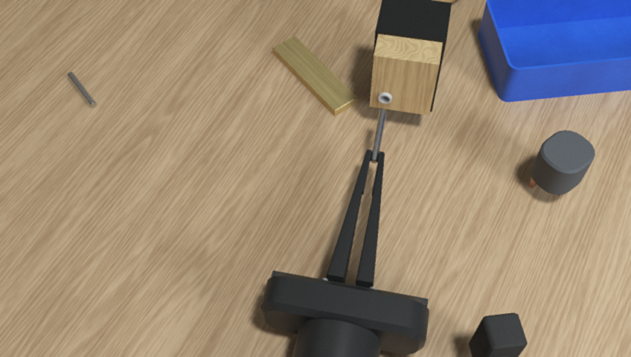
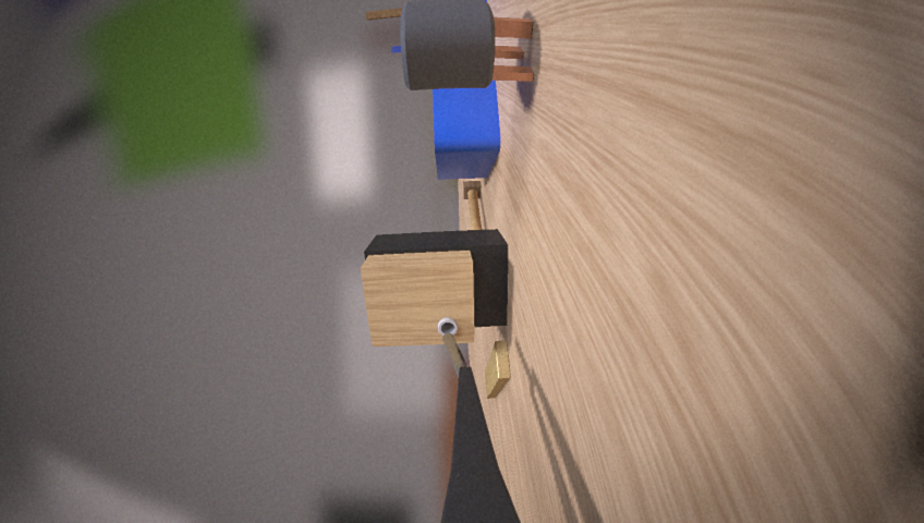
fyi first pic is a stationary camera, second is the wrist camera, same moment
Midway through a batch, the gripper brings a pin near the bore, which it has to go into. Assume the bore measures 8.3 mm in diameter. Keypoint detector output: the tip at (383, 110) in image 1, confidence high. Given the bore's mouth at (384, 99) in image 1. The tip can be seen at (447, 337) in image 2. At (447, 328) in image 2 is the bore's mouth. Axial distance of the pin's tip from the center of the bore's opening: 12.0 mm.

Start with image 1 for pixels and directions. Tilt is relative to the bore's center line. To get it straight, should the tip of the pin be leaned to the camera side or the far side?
Lean it 11° to the far side.

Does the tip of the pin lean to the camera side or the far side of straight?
It leans to the camera side, by 11°.
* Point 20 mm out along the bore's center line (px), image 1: (381, 117)
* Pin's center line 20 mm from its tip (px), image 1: (379, 131)
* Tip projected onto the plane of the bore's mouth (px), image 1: (385, 99)
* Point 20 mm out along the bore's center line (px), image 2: (448, 346)
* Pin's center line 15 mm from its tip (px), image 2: (453, 351)
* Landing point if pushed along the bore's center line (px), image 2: (447, 327)
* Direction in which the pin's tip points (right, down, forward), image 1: [0.20, -0.92, 0.35]

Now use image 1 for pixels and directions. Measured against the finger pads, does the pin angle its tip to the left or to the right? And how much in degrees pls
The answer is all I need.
0°

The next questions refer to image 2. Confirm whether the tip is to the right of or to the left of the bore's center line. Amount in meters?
0.0002 m left
